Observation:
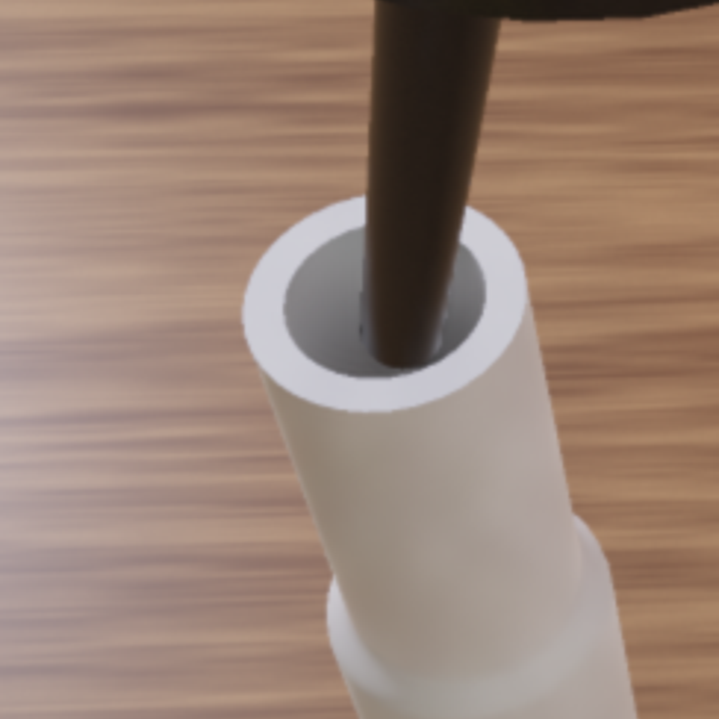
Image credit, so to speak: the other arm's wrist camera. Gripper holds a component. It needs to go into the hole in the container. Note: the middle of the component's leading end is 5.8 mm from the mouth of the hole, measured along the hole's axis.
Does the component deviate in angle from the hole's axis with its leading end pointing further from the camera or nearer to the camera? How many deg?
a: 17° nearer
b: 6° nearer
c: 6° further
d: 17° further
d

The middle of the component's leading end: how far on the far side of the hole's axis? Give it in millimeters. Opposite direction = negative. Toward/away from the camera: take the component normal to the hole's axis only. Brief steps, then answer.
Leading end at [401, 332], hole at [385, 298]
Gap along the axis ≈ 5.8 mm
Pushed straight in, it lands at [415, 385]
Its miss has a component of 91.8 px nearer to the camera
Scale that way ≈ 11.43 px/mm
Offset = 91.8 / 11.43 = 8.0 mm
=> -8.0

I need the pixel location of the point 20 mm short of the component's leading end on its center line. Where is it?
[417, 190]

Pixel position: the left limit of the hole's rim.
[284, 323]

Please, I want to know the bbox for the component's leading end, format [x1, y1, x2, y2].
[360, 295, 441, 369]

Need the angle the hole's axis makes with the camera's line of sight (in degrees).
40

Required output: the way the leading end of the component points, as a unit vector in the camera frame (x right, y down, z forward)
[-0.25, 0.33, 0.91]

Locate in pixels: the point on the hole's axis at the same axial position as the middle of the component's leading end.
[369, 244]

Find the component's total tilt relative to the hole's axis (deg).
19
